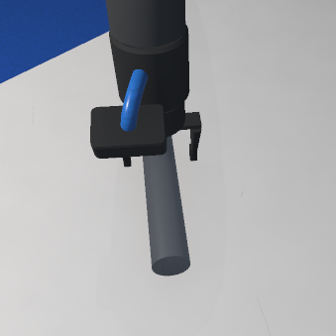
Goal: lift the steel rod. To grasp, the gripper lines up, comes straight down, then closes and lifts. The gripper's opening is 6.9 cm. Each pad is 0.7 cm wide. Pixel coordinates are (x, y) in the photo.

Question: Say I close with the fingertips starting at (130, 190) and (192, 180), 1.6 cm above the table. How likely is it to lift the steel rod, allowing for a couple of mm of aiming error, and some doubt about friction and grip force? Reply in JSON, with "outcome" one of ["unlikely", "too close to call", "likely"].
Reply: {"outcome": "too close to call"}
